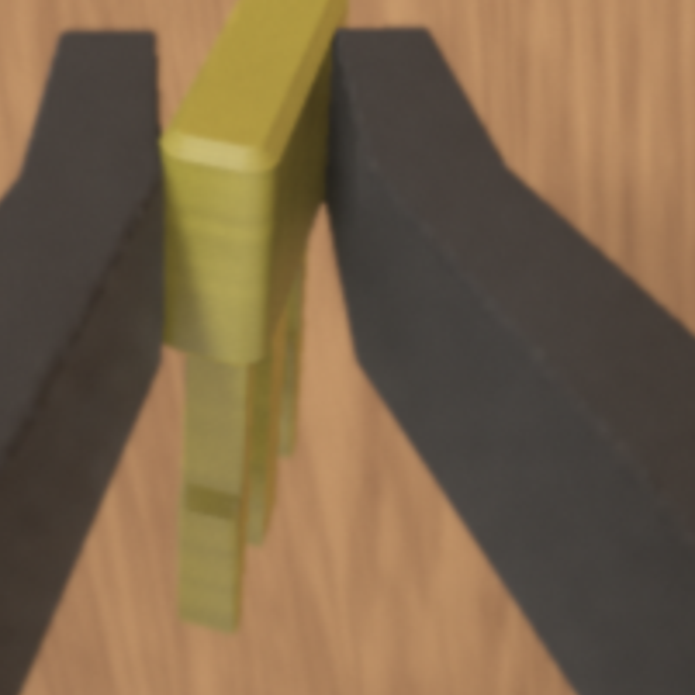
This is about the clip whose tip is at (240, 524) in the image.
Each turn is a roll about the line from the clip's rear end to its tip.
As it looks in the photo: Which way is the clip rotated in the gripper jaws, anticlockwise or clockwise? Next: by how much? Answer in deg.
19° clockwise

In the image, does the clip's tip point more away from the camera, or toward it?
away

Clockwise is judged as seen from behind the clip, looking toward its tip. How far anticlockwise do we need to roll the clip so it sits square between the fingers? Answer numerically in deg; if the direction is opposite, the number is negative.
19
